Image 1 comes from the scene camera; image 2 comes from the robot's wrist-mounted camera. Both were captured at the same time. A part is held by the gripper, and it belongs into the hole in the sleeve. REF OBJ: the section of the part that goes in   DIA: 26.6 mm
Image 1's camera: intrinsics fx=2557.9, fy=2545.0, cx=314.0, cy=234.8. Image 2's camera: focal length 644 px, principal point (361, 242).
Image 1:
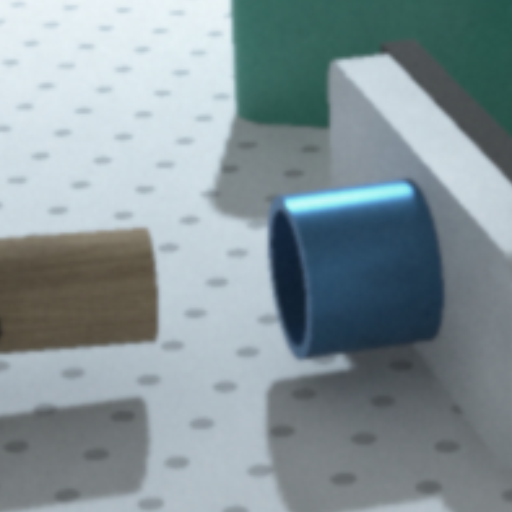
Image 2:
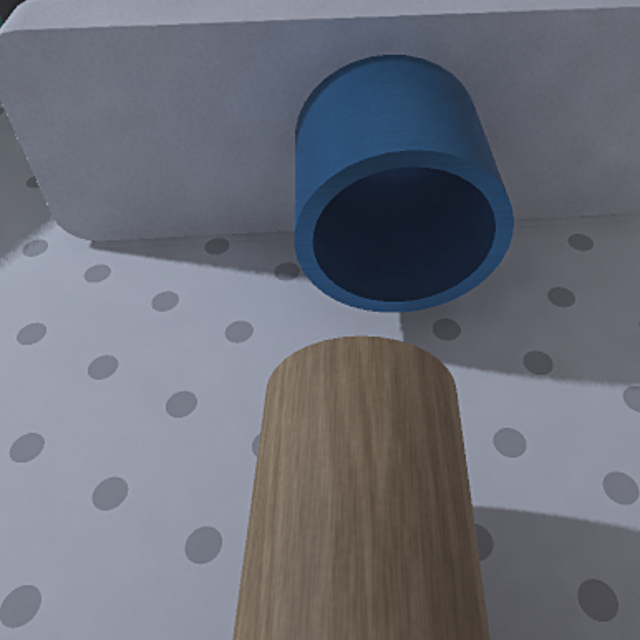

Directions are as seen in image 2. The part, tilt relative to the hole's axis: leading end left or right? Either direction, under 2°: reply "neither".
Right
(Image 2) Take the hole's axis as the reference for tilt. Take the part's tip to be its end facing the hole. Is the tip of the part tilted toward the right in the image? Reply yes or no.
yes
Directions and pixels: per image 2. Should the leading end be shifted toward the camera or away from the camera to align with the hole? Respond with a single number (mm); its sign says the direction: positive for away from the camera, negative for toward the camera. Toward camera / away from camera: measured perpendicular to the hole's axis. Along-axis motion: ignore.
-0.2
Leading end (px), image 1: (150, 284)
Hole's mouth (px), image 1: (288, 278)
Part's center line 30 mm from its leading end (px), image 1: (19, 294)
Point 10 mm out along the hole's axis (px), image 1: (246, 284)
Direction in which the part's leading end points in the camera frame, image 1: [0.98, -0.07, 0.19]
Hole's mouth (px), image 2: (404, 240)
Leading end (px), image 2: (361, 398)
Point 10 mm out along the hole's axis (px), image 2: (411, 282)
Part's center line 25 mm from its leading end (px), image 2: (361, 588)
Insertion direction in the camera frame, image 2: [-0.07, -0.68, 0.73]
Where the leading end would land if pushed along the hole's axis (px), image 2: (349, 248)
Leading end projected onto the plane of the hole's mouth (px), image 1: (278, 266)
